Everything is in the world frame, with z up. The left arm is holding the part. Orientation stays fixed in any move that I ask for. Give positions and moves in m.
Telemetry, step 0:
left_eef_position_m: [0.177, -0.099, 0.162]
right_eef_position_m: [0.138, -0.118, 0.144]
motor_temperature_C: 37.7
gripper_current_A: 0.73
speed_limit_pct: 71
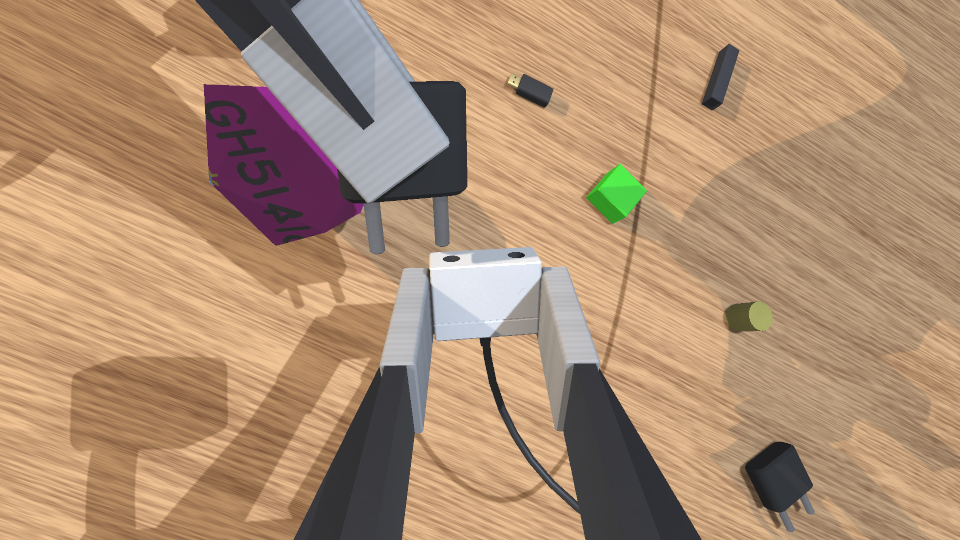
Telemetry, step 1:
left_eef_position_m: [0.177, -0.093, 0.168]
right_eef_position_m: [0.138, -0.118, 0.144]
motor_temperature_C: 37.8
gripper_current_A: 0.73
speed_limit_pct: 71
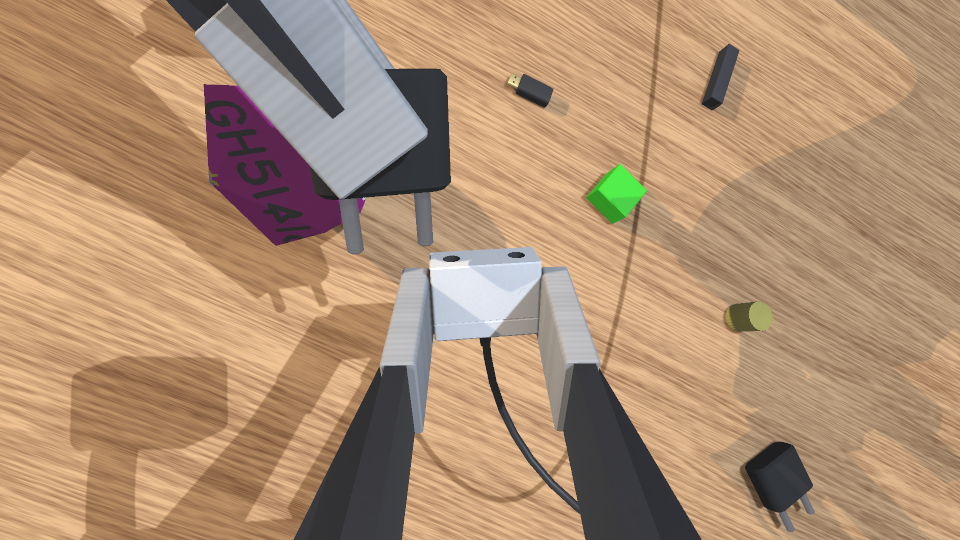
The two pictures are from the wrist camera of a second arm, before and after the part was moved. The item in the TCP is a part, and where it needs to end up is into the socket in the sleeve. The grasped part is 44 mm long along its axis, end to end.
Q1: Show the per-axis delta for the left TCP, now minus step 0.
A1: [0.000, 0.006, 0.006]

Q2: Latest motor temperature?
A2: 37.8 C
